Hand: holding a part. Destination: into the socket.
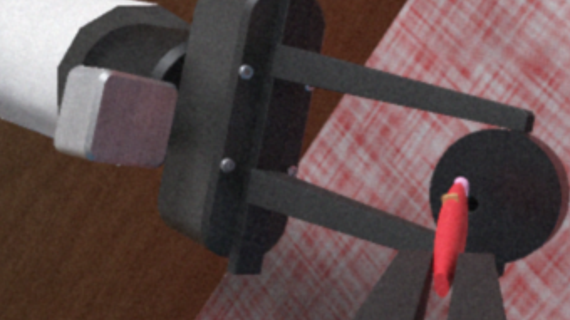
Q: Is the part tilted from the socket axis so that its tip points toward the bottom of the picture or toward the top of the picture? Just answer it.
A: up
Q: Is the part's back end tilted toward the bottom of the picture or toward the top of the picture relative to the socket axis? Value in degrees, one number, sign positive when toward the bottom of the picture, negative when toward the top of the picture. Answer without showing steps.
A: 10
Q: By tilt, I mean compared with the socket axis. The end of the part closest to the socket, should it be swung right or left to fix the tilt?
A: It should be swung right.
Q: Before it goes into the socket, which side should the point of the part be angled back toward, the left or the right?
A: It should be angled back toward the right.
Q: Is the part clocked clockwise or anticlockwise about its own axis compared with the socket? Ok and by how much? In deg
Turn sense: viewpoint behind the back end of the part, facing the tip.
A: Unclear from this view: probably between 4° anticlockwise and 31° anticlockwise. A closer look or another angle would help.
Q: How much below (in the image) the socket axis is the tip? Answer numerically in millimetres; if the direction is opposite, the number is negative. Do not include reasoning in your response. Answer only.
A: -5.2
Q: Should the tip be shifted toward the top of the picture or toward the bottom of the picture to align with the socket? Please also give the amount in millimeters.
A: down, 5.2 mm
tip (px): (461, 185)
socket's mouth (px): (470, 204)
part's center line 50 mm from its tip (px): (448, 248)
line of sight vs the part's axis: 13°
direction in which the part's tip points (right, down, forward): [0.05, -0.14, 0.99]
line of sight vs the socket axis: 15°
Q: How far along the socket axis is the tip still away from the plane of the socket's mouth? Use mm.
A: Unclear when looking along the axis: about 0 to 15 mm. A side view would help.
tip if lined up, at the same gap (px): (457, 207)
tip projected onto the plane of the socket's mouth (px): (473, 183)
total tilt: 16°
